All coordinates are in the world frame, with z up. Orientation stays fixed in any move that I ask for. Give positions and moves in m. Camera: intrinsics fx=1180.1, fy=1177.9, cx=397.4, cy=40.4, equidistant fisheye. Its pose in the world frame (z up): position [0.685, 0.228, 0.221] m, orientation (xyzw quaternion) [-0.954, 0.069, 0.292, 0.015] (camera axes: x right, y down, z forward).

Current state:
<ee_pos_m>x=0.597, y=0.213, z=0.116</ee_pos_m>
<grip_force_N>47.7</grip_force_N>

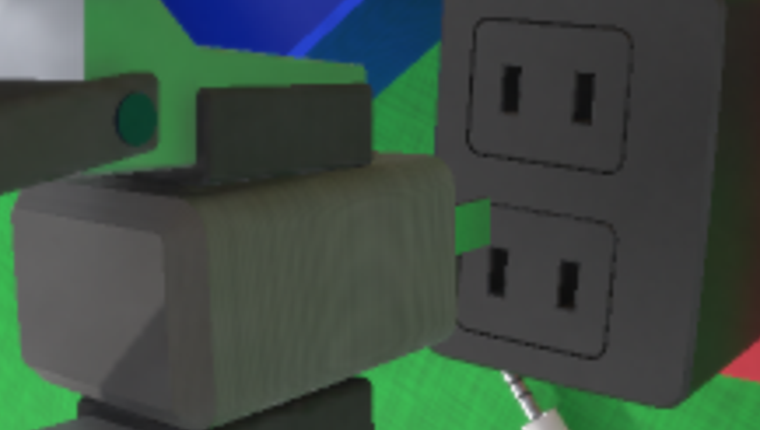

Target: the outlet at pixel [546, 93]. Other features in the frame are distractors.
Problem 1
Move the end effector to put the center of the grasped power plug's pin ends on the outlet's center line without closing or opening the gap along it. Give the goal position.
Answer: x=0.601, y=0.228, z=0.116

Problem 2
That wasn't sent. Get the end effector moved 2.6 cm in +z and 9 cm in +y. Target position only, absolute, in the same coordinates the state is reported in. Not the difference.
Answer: x=0.597, y=0.303, z=0.142
